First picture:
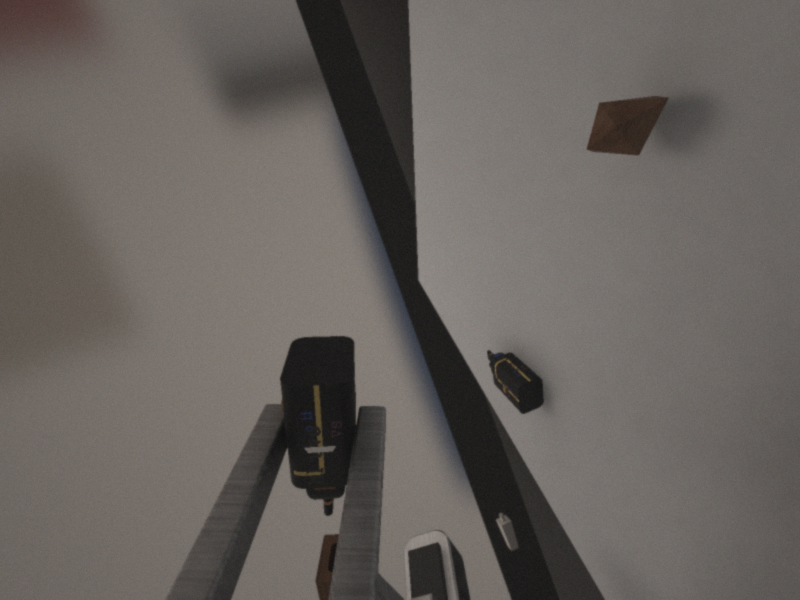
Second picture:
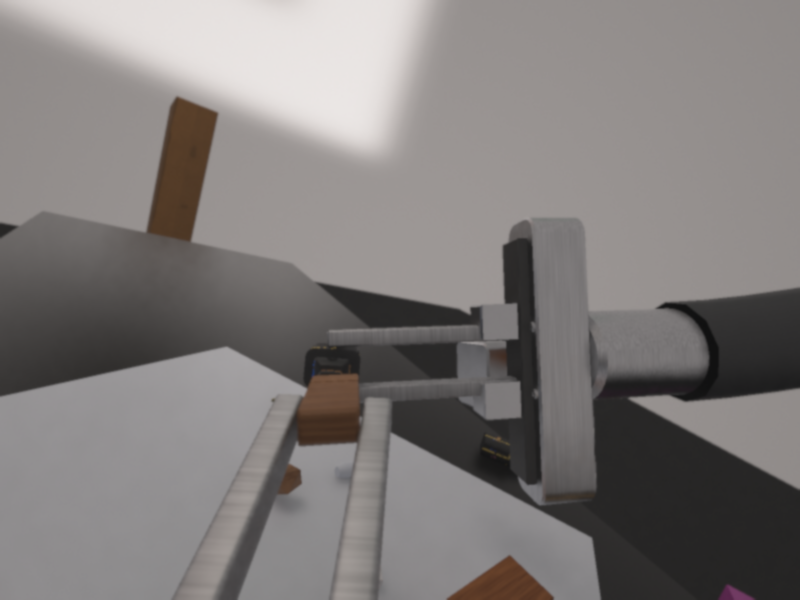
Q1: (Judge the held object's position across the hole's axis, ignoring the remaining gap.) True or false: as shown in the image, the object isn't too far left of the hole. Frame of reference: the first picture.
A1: True

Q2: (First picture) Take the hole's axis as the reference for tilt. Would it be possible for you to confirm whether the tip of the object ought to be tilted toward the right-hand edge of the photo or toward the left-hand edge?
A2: It ought to be tilted toward the right-hand edge.

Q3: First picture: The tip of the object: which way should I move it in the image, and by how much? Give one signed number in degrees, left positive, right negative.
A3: -4°

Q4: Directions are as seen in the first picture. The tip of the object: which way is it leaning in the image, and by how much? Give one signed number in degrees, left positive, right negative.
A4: 4°

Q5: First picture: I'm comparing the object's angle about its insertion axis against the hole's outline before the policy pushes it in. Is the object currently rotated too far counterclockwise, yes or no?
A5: Yes.

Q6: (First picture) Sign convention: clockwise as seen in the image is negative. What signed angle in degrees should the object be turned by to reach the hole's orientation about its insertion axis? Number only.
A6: -6

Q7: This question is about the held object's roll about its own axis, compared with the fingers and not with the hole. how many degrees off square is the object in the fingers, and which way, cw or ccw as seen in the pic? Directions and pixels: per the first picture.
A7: 6° ccw

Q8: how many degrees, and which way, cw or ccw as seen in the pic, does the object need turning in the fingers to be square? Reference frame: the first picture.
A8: 6° cw

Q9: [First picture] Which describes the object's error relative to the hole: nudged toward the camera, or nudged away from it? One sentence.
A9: It's nudged away from the camera.

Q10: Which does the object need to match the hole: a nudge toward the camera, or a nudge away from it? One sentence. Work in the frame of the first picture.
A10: It needs a nudge toward the camera.
